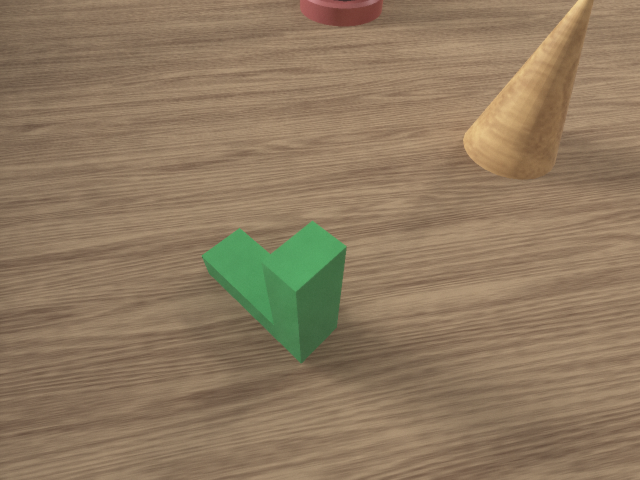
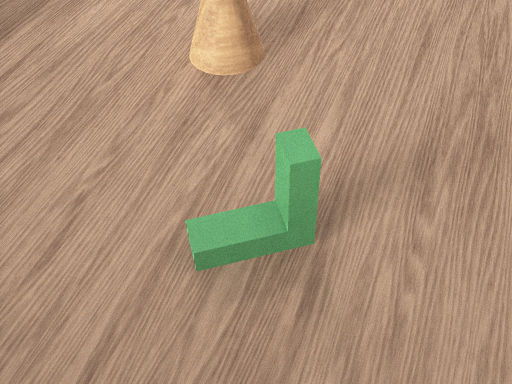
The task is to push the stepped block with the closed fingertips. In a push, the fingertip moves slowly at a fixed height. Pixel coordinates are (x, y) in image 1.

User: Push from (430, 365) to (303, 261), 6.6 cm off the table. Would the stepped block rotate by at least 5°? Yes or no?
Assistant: No
